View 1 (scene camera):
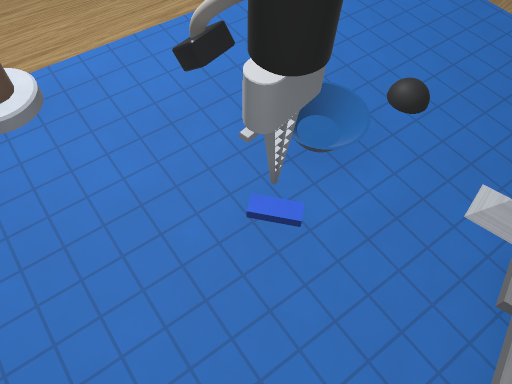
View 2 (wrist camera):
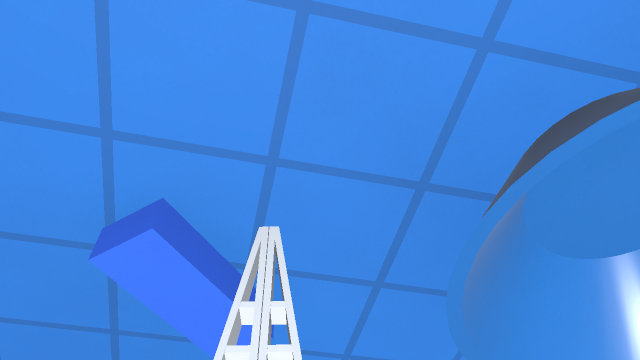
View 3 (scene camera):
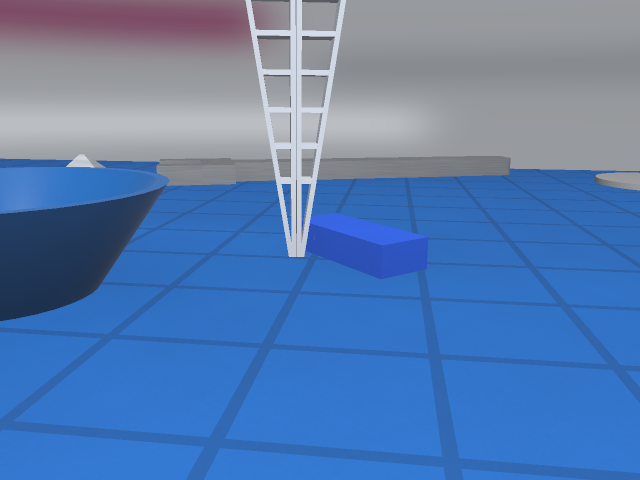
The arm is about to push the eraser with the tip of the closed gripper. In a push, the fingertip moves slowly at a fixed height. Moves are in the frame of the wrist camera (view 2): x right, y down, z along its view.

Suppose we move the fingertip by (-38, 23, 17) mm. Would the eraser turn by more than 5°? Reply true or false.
true
